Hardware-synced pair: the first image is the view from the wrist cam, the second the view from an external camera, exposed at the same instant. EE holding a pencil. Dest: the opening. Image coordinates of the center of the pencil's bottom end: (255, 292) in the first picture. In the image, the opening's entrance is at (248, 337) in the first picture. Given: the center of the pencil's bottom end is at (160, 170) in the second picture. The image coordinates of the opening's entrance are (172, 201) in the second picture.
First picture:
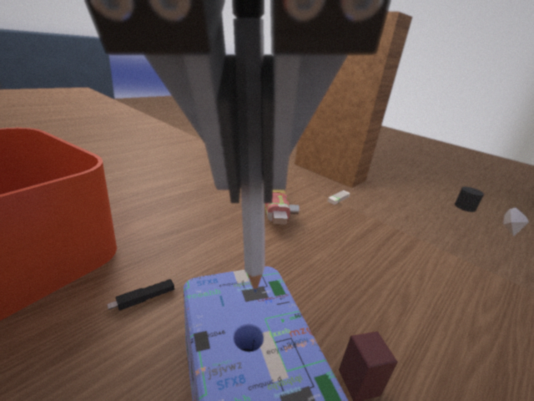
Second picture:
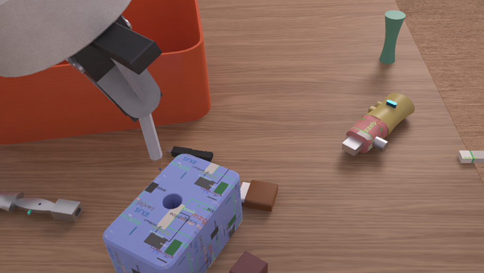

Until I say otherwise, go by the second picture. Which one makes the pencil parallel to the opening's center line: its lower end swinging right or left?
Left

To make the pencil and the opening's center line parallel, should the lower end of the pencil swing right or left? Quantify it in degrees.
3° left

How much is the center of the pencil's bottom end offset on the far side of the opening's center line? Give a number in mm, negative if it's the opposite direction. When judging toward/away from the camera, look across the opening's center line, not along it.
-1.6

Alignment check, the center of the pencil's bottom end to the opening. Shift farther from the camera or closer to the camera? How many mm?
1.6 mm farther

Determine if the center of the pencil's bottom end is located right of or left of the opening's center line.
Left

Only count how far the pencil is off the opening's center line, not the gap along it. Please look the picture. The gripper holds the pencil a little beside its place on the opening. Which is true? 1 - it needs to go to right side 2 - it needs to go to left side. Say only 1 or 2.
1

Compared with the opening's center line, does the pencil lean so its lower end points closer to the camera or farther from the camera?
Closer

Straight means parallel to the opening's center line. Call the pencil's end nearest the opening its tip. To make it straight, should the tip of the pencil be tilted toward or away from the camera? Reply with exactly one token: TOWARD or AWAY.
AWAY
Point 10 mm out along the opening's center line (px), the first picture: (250, 320)
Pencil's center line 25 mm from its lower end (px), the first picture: (254, 234)
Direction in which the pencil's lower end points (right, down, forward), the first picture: [0.00, 0.88, 0.47]
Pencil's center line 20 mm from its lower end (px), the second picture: (152, 143)
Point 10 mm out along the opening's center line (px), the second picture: (169, 190)
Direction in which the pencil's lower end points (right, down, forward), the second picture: [0.12, 0.80, 0.58]
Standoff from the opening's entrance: 29.0 mm
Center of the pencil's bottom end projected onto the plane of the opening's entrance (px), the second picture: (168, 204)
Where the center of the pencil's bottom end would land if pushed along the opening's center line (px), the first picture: (249, 344)
